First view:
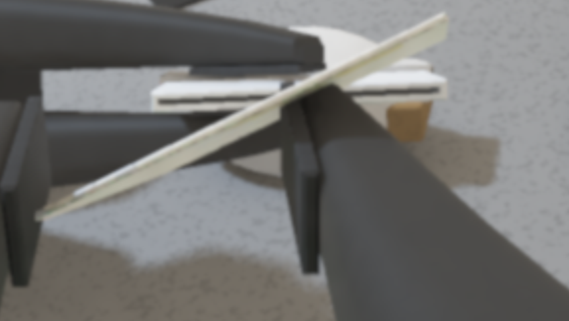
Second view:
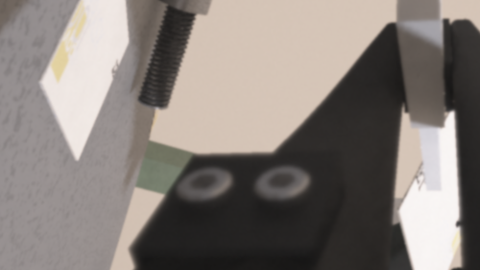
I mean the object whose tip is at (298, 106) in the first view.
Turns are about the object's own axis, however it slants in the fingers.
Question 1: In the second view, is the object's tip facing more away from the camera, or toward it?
Toward

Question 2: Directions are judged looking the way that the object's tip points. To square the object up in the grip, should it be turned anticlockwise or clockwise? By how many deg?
23.0° clockwise
